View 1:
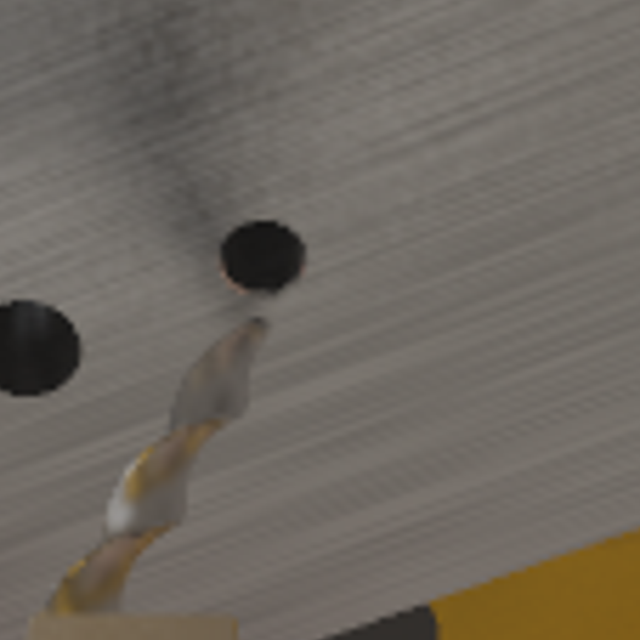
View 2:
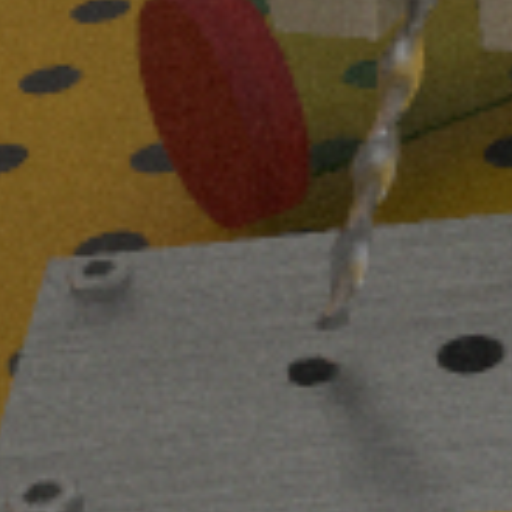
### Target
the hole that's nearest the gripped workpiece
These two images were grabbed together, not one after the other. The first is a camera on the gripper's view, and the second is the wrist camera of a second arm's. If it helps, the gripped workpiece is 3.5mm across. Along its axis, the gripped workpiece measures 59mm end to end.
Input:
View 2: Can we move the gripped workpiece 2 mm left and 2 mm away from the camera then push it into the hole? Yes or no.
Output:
No. That move goes the wrong way. Swing the gripped workpiece's rear end 19 degrees left and 5 degrees away from the camera, pivoting on its leading end. Move the gripped workpiece 2 mm left and 2 mm toward the camera. Then push it straight in.
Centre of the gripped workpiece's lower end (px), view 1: [248, 339]
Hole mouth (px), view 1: [262, 259]
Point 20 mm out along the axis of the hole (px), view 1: [264, 477]
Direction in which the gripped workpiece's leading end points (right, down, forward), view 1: [0.33, -0.58, 0.75]
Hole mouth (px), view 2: [311, 370]
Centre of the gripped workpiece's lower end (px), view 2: [331, 323]
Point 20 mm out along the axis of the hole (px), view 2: [277, 152]
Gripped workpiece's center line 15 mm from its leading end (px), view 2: [372, 169]
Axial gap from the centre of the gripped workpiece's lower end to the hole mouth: 3 mm
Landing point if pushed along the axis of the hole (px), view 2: [335, 350]
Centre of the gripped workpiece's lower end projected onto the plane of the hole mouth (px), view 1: [248, 313]
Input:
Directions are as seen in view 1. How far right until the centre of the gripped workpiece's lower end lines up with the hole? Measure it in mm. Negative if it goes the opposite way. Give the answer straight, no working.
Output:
1
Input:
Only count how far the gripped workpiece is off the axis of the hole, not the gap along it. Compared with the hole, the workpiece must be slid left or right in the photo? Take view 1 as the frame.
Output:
Right
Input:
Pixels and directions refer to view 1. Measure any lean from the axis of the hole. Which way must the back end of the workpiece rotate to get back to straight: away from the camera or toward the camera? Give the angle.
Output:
Toward the camera, 6°
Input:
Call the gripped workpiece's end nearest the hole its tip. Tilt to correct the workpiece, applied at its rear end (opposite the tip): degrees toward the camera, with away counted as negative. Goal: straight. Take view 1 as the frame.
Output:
6°
